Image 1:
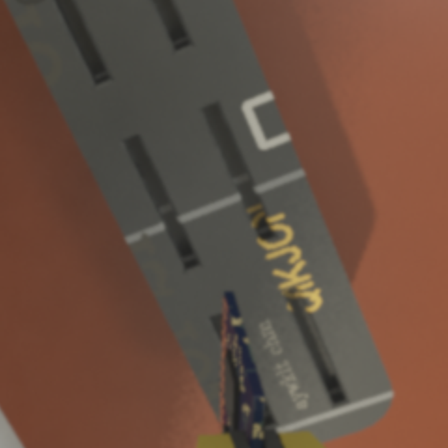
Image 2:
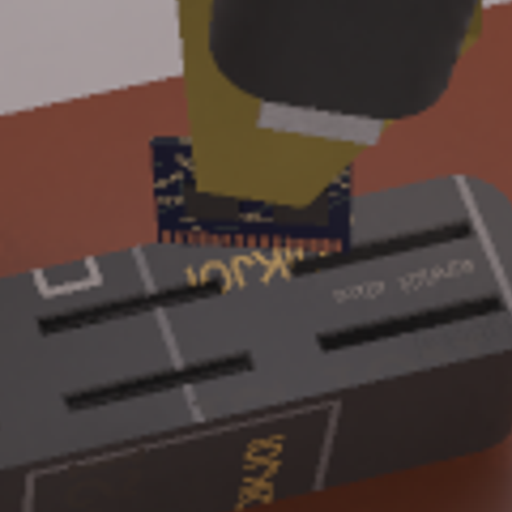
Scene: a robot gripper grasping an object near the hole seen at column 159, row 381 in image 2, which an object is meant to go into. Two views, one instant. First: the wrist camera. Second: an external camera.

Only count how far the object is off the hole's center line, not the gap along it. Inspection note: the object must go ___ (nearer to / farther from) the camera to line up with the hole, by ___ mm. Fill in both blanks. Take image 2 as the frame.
Nearer to, 7 mm
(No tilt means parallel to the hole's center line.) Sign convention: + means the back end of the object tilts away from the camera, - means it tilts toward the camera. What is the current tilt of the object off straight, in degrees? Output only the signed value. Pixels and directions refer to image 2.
-3
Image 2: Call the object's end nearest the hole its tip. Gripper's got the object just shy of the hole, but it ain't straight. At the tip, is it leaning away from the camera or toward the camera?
Away
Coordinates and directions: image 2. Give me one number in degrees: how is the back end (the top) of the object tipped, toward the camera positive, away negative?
+3°
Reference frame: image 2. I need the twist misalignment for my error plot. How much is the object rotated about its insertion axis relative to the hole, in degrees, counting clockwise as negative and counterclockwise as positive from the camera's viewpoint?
-23°
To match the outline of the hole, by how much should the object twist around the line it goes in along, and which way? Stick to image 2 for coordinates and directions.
Anticlockwise, 23°.
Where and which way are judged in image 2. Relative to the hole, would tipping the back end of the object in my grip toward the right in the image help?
Yes
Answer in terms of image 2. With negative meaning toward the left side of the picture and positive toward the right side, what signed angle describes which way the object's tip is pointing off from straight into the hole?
+7°
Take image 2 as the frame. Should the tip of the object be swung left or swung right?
It should be swung left.
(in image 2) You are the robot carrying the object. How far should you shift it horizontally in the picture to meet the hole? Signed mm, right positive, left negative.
-12 mm
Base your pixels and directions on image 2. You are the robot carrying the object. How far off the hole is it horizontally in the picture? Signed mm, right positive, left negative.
+12 mm
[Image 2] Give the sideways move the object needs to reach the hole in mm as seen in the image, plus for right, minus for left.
-12 mm
